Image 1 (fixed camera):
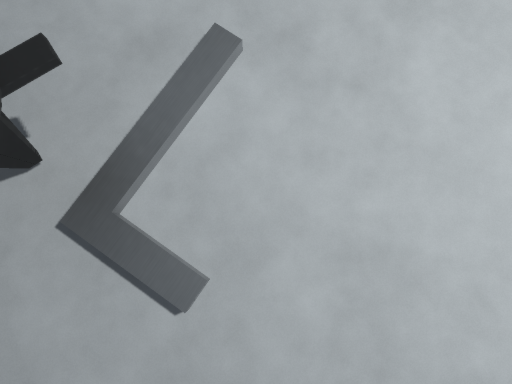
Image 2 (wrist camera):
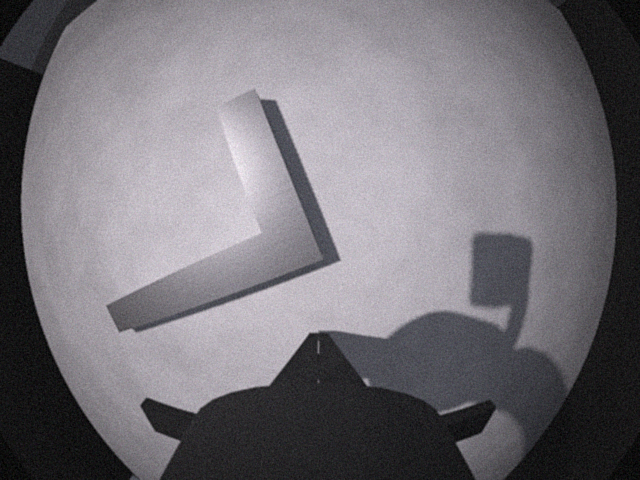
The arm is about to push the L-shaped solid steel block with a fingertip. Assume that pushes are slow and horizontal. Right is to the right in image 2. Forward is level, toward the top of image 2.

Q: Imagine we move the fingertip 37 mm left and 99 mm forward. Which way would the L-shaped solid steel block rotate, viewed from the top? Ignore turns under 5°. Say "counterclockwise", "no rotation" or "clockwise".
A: counterclockwise

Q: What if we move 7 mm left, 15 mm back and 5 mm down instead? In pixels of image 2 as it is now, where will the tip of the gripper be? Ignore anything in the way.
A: [307, 352]
